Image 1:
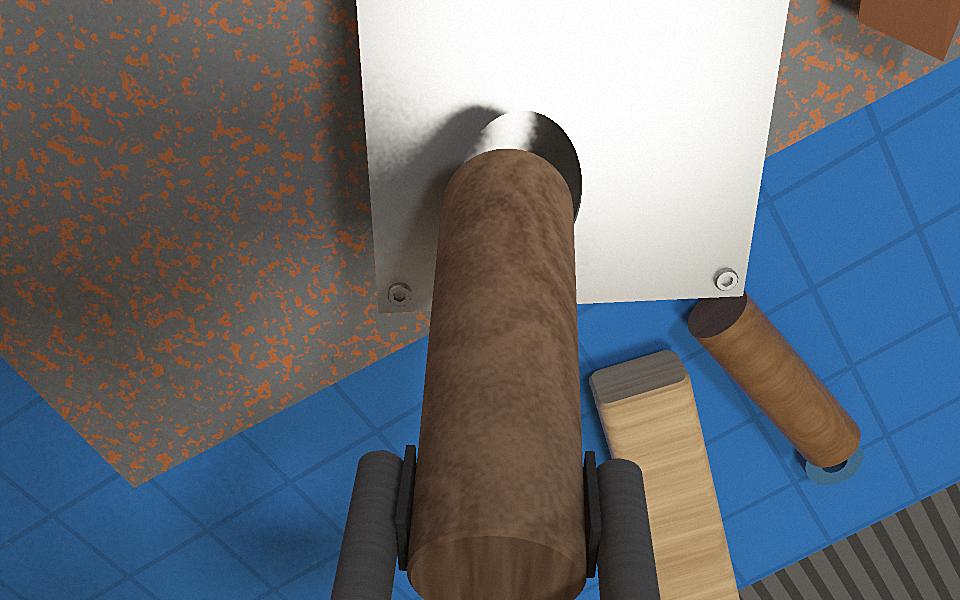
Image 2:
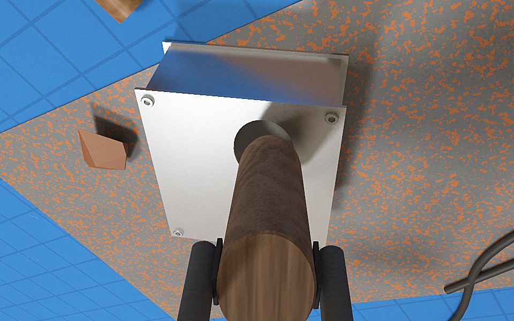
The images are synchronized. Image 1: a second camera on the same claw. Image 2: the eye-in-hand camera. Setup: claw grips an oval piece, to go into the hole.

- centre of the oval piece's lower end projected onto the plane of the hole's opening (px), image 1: (500, 190)
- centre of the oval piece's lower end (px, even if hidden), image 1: (507, 213)
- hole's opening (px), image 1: (520, 193)
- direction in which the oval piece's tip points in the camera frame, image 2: [0.04, -0.37, 0.93]
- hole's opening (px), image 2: (263, 152)
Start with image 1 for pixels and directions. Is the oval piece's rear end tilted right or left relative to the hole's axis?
left
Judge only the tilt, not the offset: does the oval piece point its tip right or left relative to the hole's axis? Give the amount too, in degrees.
right, 13.5 degrees
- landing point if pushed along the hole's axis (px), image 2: (273, 154)
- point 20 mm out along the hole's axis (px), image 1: (532, 227)
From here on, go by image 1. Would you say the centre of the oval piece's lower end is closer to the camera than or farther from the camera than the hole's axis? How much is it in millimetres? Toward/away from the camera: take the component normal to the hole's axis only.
closer, 2.2 mm
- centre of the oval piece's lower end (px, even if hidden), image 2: (269, 175)
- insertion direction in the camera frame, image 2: [0.17, -0.70, 0.70]
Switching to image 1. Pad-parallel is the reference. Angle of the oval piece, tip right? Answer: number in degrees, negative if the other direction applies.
0.0
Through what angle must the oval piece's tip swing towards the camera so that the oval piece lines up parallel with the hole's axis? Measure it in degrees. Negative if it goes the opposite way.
-20.5
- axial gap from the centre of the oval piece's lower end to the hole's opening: 13.9 mm
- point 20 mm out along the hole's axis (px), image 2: (256, 182)
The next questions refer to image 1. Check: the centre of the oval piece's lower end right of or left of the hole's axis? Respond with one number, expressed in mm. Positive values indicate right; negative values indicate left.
-4.4
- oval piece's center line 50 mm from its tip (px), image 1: (501, 409)
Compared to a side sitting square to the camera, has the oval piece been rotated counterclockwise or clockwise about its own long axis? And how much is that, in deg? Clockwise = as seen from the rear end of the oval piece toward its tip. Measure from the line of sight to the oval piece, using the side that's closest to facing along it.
0.0 degrees
